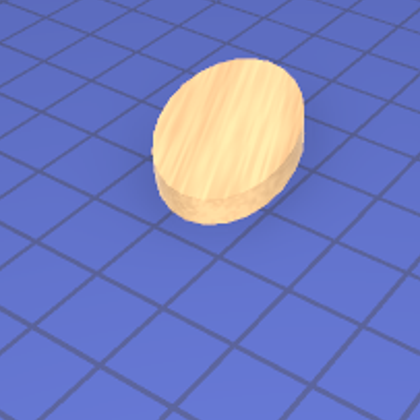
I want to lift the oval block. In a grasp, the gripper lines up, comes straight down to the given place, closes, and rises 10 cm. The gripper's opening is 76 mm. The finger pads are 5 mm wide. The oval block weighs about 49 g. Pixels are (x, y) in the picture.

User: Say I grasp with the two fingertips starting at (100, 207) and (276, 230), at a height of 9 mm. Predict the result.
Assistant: The fingers miss it, and close on air.
